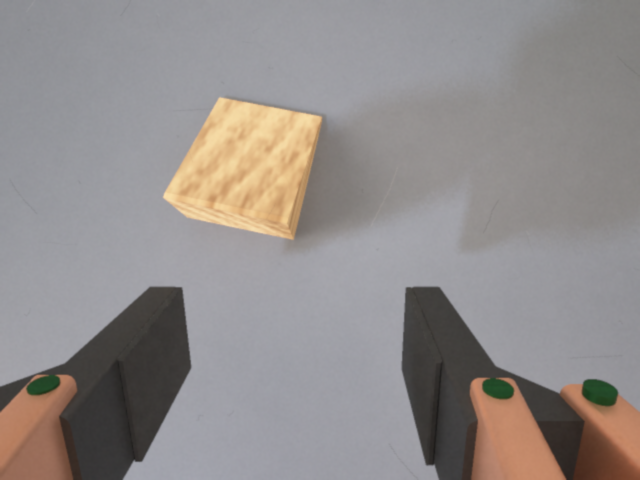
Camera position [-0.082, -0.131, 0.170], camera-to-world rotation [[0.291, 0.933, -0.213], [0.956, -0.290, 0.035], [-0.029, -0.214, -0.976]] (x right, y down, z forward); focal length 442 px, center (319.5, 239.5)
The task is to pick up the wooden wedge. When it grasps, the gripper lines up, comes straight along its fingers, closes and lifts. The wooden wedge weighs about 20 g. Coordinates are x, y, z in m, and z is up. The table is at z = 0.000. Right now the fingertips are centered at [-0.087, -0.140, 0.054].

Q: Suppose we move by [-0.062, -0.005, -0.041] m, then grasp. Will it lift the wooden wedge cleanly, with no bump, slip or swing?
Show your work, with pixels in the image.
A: Open fingertips: [173, 175] and [320, 174]
Their height above the table: 0.012 m
Way in: clear.
The fingers overlap it by 0.022 m from their tips.
Width at the pads: 0.047 m
Once gripped, the pads press on it about 5° from head-on.
Weight: about 20 g
Center of mass: [247, 175]
The pads can hold that.
Answer: Yes

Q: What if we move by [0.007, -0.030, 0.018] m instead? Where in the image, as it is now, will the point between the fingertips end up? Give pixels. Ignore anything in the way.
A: [164, 402]

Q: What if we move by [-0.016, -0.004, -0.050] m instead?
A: [284, 292]

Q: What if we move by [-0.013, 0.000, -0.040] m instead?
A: [294, 295]

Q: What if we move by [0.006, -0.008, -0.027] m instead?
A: [283, 357]

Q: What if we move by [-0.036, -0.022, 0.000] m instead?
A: [181, 223]

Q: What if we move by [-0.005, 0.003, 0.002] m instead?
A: [300, 305]

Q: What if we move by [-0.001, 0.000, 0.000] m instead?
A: [293, 324]
